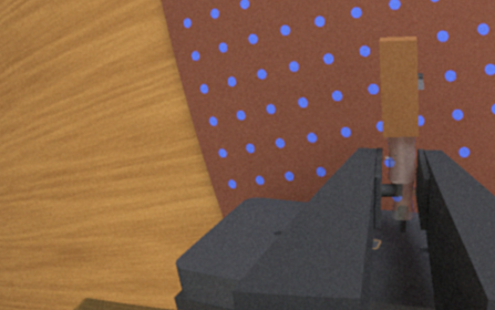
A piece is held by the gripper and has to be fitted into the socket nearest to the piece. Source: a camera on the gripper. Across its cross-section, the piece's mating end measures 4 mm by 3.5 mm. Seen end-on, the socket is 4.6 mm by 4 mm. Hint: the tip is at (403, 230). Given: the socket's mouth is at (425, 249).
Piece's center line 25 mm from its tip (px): (402, 168)
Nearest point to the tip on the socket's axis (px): (425, 233)
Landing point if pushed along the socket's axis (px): (403, 246)
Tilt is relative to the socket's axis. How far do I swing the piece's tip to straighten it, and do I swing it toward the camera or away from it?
3°, toward the camera
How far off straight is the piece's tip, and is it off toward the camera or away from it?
3°, away from the camera
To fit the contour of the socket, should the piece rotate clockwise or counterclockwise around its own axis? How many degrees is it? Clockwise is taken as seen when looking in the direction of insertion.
Can't tell exactly from this view: somewhere between 26° clockwise and 23° counterclockwise. A closer look or another angle would help.
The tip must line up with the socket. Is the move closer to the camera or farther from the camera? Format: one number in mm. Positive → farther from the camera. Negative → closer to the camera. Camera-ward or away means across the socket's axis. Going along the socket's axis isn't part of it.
-2.0
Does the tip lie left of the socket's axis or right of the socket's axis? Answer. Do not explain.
Left
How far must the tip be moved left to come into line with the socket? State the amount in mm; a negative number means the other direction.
-8.2
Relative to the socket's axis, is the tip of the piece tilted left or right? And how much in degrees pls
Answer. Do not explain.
2° right
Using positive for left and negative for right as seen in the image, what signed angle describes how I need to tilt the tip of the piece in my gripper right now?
2°
